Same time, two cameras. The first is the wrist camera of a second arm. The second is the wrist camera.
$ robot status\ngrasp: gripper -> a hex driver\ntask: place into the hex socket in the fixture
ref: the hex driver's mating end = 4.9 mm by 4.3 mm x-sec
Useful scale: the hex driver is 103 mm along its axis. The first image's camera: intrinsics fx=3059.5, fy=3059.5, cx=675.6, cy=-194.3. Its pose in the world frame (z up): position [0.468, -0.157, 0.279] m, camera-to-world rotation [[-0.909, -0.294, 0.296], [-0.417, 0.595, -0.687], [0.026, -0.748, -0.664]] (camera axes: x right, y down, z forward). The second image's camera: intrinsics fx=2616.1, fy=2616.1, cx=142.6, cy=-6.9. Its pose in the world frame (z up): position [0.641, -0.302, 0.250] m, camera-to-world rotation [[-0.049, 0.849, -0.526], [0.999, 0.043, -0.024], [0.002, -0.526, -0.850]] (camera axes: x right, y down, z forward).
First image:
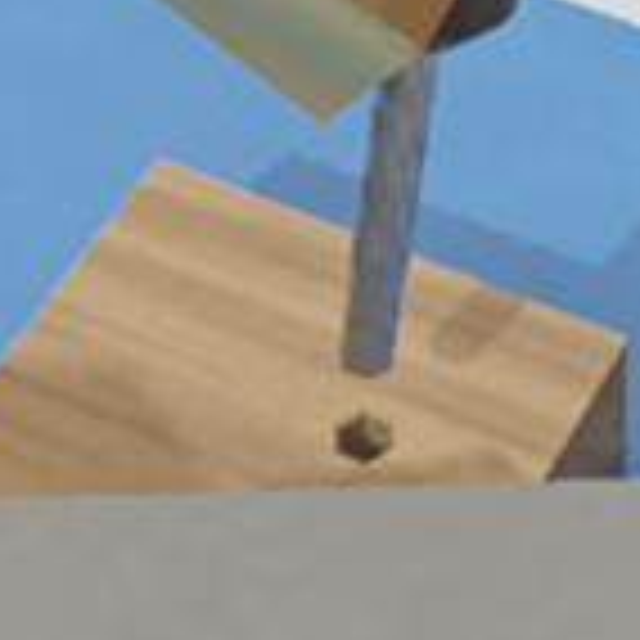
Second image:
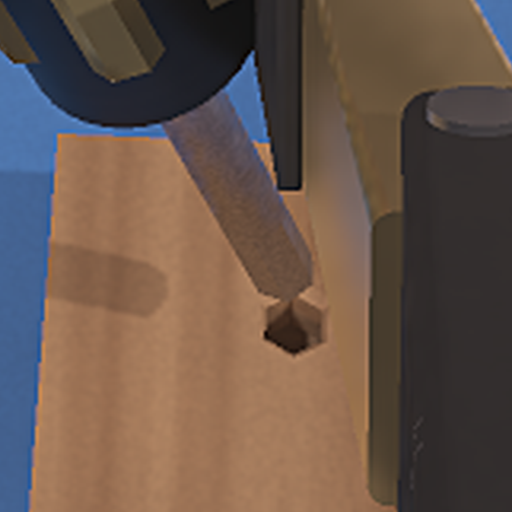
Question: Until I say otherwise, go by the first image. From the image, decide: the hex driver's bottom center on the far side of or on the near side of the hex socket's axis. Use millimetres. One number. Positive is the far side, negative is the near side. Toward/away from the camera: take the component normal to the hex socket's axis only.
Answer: 0.9
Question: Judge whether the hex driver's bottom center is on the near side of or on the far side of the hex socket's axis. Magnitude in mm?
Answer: far side, 0.9 mm
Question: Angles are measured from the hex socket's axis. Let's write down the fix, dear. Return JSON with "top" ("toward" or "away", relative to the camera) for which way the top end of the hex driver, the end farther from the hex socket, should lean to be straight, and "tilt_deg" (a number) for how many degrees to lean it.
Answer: {"top": "toward", "tilt_deg": 14}
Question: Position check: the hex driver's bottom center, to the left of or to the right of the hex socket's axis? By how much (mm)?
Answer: right, 0.4 mm
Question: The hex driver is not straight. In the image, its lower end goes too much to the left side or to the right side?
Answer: left
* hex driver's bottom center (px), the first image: x=364, y=364
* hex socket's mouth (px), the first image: x=364, y=436
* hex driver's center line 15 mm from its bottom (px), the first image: x=385, y=217
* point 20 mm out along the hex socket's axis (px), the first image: x=354, y=286
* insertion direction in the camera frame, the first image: [-0.03, 0.75, 0.66]
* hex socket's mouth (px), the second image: x=293, y=322
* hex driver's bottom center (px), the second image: x=286, y=275
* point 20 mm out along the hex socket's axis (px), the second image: x=308, y=204
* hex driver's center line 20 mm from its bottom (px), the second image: x=215, y=147
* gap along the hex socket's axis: 8.6 mm
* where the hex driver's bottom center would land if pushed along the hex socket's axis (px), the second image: x=281, y=323
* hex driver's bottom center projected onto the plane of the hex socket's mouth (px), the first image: x=368, y=427
